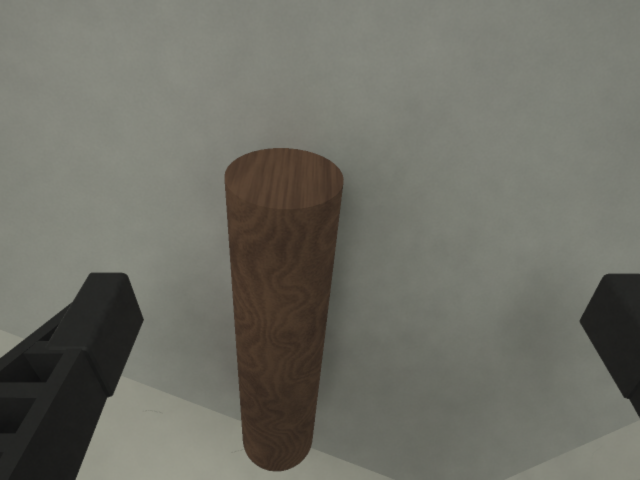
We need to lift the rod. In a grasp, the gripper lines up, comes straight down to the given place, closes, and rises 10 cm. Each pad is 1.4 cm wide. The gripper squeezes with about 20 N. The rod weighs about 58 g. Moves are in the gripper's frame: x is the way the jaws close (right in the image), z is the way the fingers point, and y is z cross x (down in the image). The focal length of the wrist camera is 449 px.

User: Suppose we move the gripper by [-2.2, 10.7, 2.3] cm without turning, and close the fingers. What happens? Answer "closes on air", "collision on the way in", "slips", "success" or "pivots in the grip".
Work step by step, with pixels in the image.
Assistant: Open fingertips: [166, 433] and [422, 434]
Their height above the table: 1.7 cm
Way in: clear.
The fingers overlap it by 1.3 cm from their tips.
Width at the pads: 2.9 cm
Once gripped, the pads press on it about 10° from head-on.
Weight: about 58 g
Center of mass: [280, 339], 6.2 cm horizontally from the middle of where it's gripped
The pads can hold that.
Answer: success

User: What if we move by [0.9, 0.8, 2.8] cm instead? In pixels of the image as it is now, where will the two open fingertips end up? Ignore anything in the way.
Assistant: [203, 248] and [567, 249]

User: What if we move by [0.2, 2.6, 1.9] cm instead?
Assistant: [182, 310] and [535, 311]

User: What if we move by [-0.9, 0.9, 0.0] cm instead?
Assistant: [112, 322] and [542, 323]
